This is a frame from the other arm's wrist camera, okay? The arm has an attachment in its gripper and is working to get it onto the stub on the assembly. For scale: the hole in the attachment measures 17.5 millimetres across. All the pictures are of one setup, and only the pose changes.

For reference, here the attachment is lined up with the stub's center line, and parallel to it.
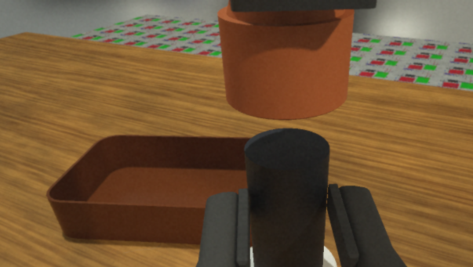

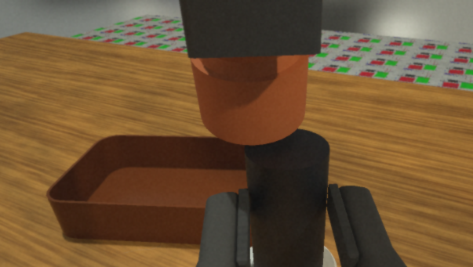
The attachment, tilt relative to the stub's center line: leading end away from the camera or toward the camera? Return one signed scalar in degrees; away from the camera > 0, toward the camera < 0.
14
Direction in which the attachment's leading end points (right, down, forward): [0.00, 0.66, 0.75]

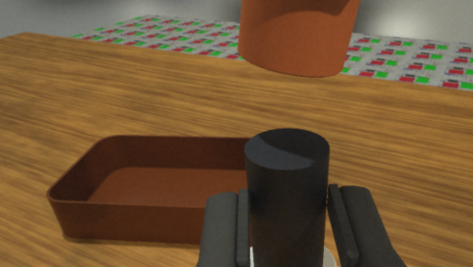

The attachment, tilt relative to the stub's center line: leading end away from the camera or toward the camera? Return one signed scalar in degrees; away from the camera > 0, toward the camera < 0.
-1
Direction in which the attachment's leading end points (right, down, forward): [-0.16, 0.82, 0.55]

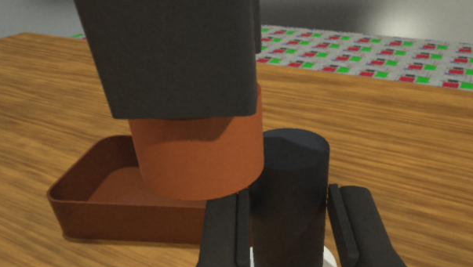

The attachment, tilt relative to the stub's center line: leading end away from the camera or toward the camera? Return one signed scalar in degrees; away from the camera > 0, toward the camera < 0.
0
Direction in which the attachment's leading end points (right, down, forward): [0.01, 0.82, 0.57]

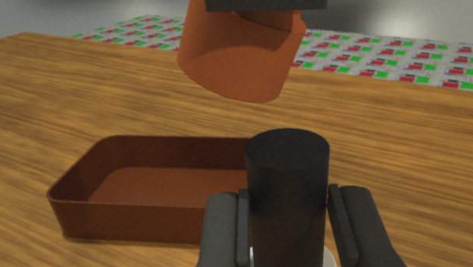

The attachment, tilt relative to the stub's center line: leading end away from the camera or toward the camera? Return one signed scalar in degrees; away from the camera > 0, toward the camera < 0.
4
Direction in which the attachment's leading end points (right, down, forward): [-0.36, 0.74, 0.56]

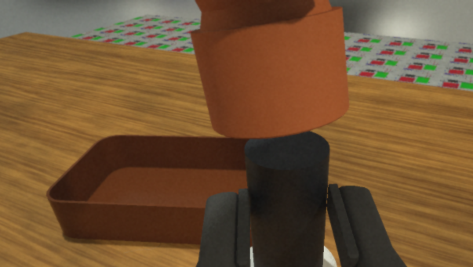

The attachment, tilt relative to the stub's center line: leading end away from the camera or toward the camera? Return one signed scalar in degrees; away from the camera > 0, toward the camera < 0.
-8
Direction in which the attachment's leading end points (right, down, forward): [0.15, 0.89, 0.44]
